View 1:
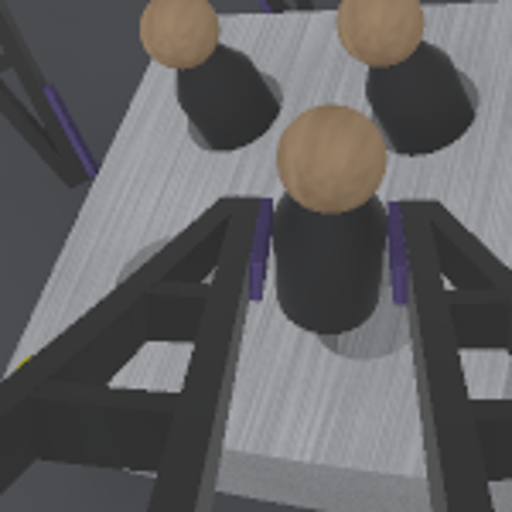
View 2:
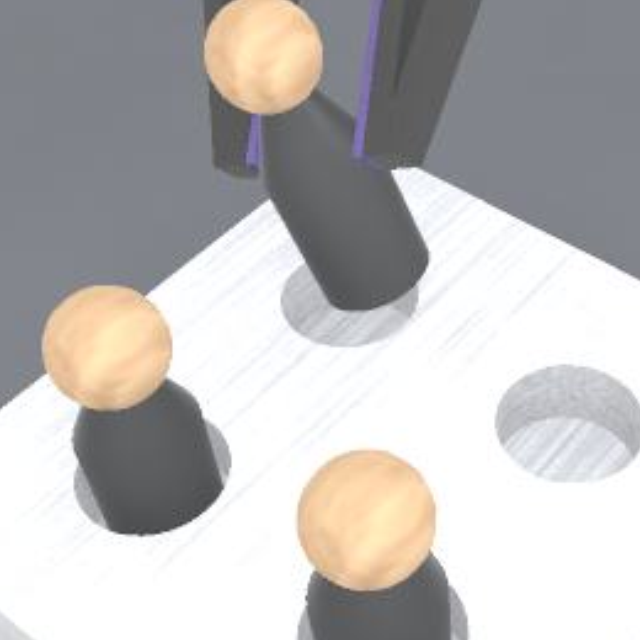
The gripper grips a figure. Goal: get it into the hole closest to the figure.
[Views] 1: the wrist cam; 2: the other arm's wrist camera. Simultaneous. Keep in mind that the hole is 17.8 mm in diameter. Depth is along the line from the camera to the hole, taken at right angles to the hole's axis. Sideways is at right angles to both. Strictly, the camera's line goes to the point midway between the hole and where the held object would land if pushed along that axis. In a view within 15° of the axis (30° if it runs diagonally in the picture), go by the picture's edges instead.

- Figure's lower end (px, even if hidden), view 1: [328, 291]
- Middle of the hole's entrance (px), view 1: [372, 303]
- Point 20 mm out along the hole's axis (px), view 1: [320, 232]
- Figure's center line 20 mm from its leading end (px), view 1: [330, 214]
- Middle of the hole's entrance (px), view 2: [349, 295]
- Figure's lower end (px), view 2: [378, 276]
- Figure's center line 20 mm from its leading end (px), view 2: [310, 144]
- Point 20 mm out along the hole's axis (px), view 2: [334, 176]
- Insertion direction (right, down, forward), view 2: [0.01, 0.64, 0.77]
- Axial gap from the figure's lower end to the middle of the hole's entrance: 5.3 mm
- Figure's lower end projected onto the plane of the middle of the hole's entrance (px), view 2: [381, 305]
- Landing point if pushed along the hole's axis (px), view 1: [341, 308]
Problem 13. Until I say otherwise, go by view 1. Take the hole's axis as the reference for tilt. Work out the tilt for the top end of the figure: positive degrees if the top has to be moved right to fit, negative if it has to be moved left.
-18°
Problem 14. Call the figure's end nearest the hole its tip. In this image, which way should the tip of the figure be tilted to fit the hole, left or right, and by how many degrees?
Right, 18 degrees
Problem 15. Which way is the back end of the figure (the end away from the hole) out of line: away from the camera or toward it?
Toward it
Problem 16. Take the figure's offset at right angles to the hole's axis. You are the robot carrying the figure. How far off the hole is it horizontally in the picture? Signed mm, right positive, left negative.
-3.8 mm
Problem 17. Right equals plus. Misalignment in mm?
-3.8 mm
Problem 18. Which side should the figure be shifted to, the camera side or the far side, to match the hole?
The camera side, 2.3 mm.
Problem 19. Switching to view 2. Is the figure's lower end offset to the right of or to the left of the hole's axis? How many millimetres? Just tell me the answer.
3.9 mm right
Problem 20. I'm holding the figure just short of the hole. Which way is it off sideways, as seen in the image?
Right.
